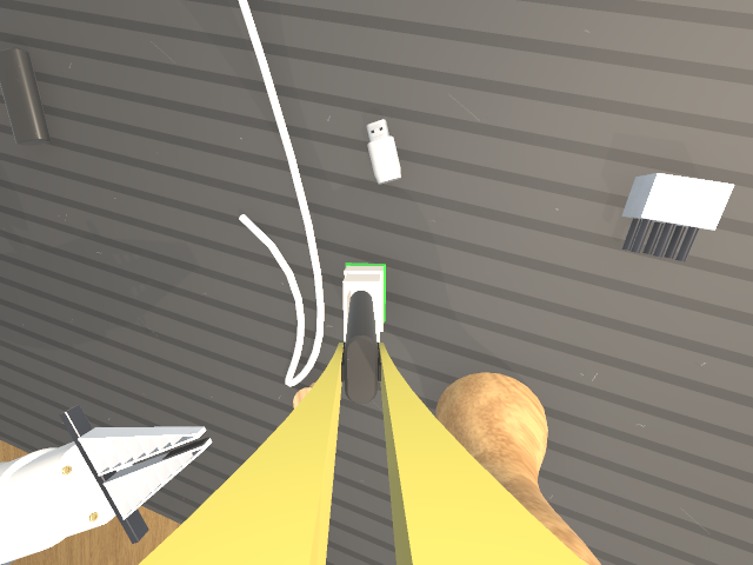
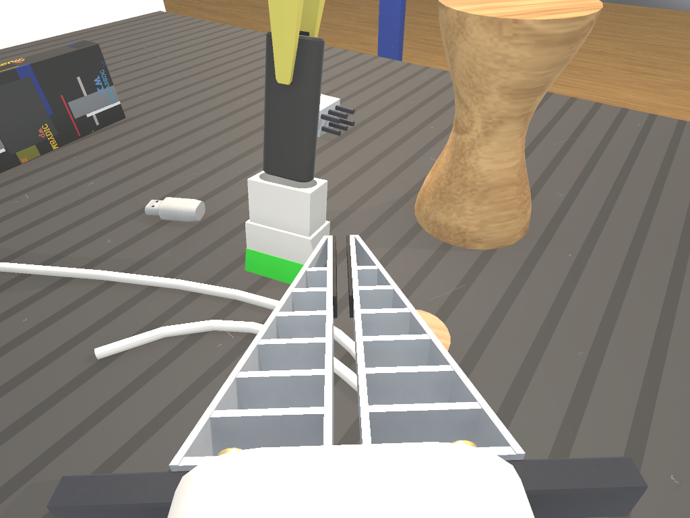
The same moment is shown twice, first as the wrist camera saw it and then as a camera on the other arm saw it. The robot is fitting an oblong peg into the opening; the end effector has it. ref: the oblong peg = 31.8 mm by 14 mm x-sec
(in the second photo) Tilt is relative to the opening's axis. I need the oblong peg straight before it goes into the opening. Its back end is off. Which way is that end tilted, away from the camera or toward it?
Away from the camera.
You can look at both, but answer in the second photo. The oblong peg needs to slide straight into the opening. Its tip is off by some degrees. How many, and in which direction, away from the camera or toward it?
3 degrees, toward the camera.
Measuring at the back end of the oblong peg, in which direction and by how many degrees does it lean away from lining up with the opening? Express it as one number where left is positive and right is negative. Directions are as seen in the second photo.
-3°
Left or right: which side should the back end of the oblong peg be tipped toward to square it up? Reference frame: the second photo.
Left
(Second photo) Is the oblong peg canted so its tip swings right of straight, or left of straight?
Left
